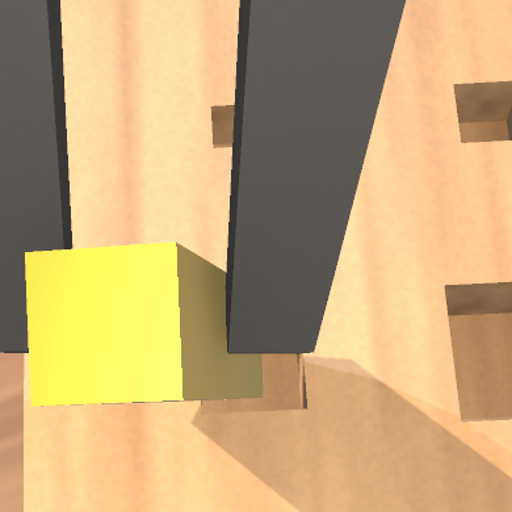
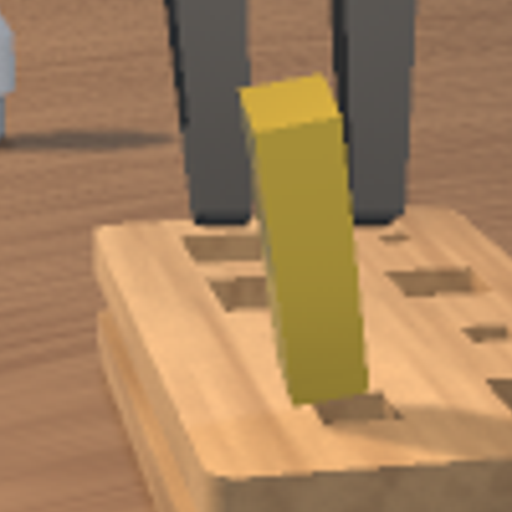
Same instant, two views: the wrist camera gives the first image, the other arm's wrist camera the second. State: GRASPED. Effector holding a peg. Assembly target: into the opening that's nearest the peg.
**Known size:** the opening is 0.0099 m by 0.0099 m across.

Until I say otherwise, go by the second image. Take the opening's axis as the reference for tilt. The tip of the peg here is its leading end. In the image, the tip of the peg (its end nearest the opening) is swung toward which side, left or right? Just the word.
right
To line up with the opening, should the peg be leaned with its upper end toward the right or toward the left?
Its upper end should be leaned toward the right.
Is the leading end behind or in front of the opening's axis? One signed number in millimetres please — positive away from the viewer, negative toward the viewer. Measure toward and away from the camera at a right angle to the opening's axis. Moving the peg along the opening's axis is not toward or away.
-1.0
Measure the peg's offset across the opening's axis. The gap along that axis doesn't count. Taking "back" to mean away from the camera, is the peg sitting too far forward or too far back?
too far forward
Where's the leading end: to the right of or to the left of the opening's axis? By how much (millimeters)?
Left, 3.9 mm
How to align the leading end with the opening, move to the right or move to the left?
Right
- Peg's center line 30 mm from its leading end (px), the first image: (136, 332)
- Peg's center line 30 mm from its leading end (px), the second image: (298, 173)
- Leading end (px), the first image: (208, 347)
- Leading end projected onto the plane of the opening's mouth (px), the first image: (209, 365)
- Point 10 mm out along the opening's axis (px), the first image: (253, 321)
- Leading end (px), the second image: (322, 375)
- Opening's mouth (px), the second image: (354, 407)
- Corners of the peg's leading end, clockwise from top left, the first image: (155, 297), (258, 291), (263, 397), (159, 402)
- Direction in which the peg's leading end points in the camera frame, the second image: [0.15, 0.64, 0.75]
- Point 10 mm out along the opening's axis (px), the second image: (354, 331)
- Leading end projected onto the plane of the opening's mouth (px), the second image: (322, 410)
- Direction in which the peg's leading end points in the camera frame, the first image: [0.20, 0.03, 0.98]
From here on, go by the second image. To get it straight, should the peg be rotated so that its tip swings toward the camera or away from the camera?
Toward the camera
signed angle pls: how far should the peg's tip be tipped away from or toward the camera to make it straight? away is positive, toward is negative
-21°
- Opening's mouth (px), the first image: (251, 362)
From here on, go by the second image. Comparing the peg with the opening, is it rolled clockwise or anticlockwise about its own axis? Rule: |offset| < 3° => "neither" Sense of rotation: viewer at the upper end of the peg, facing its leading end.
neither
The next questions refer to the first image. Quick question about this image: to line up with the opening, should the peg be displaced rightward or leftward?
It should be displaced rightward.
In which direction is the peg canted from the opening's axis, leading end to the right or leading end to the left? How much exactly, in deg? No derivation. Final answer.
Right, 9°
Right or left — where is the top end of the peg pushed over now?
It is pushed over to the left.
